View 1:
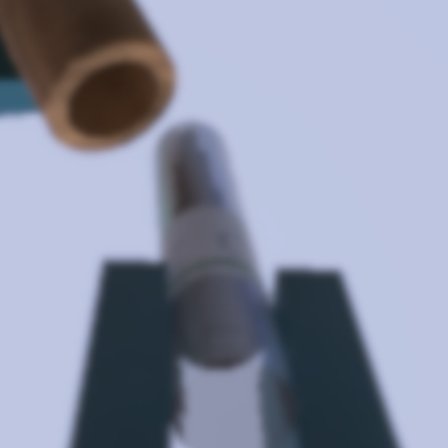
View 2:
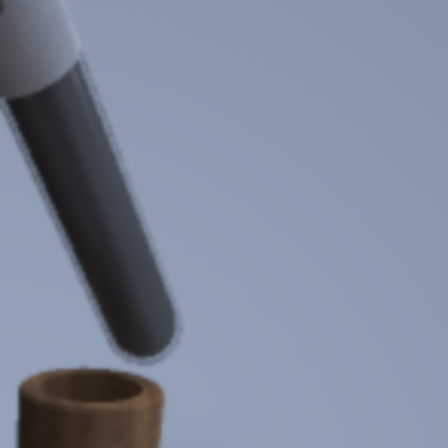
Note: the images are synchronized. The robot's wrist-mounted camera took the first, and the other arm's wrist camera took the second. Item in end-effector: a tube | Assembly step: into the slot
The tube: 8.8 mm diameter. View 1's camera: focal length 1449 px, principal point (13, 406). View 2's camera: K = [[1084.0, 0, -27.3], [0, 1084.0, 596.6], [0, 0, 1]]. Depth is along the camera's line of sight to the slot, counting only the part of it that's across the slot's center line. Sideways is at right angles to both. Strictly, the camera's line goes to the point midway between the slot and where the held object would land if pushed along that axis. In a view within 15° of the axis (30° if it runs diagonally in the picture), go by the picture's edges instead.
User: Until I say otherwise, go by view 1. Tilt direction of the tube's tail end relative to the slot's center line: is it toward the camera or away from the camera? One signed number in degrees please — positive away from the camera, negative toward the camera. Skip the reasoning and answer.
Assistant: -34
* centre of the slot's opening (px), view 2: (91, 387)
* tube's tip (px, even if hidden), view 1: (189, 149)
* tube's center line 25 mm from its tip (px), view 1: (200, 214)
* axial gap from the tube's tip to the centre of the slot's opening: 1.0 mm
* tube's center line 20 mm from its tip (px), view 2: (96, 213)
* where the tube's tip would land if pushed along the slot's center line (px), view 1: (186, 144)
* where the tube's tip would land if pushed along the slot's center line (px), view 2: (154, 361)
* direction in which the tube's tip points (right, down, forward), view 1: [0.06, -0.43, 0.90]

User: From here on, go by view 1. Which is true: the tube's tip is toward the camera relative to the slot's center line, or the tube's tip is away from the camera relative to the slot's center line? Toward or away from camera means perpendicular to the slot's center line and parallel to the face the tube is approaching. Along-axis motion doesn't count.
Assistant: away

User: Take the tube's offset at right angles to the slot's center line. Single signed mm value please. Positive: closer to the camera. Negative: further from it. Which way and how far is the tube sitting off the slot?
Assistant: -12.4

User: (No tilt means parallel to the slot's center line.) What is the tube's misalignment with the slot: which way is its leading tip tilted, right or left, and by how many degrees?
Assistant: Right, 6 degrees
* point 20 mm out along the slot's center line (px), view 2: (103, 191)
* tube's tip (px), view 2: (155, 353)
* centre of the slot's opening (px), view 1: (112, 100)
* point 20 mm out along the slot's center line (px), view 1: (179, 222)
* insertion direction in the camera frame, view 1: [-0.30, -0.76, 0.58]

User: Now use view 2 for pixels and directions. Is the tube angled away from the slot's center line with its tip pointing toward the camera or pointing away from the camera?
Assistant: away

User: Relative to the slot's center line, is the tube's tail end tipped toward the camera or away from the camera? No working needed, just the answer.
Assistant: toward
